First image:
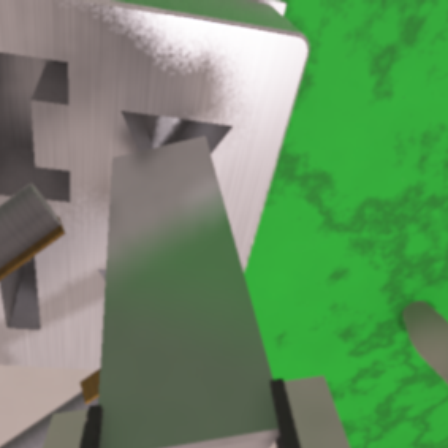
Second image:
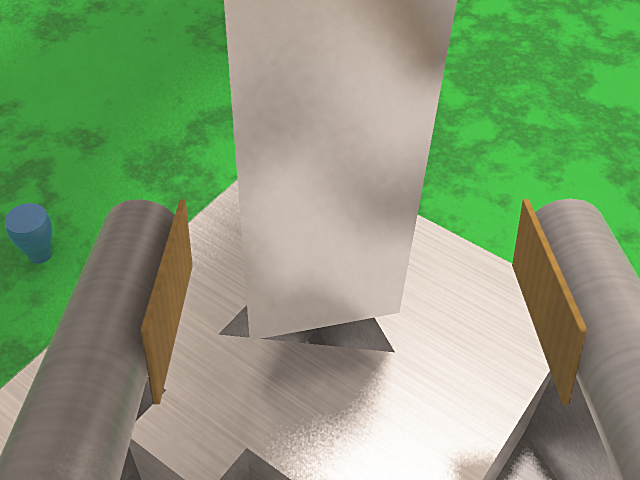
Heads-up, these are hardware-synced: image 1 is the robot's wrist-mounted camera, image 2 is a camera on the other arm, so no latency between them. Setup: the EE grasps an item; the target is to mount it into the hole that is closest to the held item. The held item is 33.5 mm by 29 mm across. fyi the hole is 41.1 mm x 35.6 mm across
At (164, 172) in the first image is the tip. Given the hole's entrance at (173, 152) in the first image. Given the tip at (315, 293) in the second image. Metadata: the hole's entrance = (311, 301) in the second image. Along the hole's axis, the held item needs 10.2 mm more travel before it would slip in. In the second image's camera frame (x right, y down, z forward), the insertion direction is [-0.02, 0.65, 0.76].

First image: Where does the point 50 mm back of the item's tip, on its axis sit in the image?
(172, 248)
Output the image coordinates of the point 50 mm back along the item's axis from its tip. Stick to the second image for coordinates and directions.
(321, 127)
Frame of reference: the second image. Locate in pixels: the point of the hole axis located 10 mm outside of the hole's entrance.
(312, 276)
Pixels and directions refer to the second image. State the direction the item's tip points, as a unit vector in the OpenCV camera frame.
[-0.02, 0.64, 0.77]
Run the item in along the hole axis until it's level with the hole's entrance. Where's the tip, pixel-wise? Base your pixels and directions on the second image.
(314, 319)
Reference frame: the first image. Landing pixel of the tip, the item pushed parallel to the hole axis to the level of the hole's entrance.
(162, 160)
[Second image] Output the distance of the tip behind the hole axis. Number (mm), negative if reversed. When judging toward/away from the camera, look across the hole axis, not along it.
-5.1
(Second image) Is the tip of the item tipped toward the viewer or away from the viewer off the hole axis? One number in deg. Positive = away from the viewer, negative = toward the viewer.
0
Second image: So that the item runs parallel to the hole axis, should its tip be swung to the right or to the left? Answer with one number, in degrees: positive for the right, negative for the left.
0
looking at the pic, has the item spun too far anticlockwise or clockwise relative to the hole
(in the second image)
anticlockwise
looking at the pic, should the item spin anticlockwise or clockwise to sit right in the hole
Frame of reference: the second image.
clockwise
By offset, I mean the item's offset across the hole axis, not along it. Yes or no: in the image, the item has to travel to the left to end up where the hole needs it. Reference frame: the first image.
No
